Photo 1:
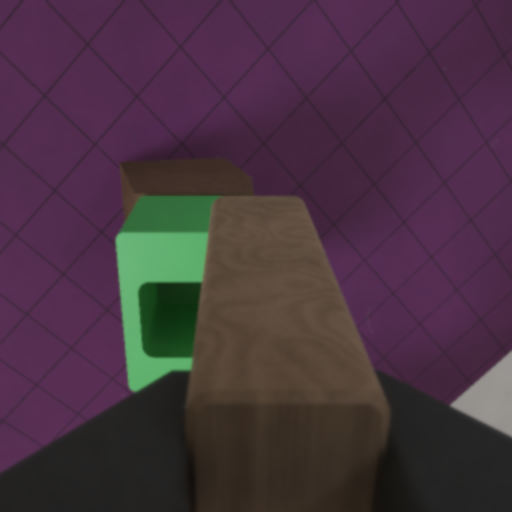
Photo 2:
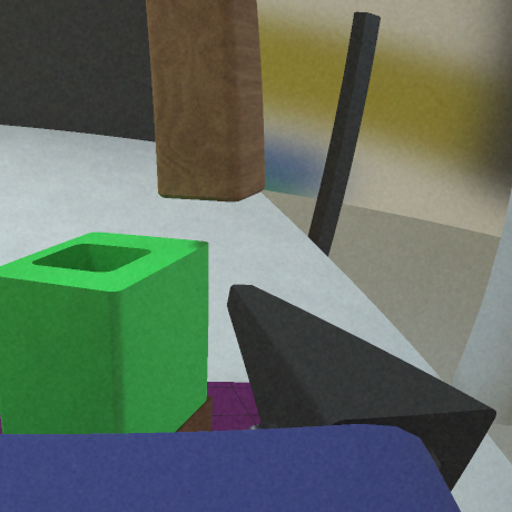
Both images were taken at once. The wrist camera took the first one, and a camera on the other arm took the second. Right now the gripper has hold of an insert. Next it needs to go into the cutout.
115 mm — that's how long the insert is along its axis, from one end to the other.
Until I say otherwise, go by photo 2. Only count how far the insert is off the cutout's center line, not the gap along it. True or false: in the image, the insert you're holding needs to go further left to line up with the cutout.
True
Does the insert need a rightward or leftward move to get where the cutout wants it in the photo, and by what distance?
Leftward, 35.4 mm
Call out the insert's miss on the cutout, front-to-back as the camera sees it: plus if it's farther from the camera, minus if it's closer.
+15.0 mm
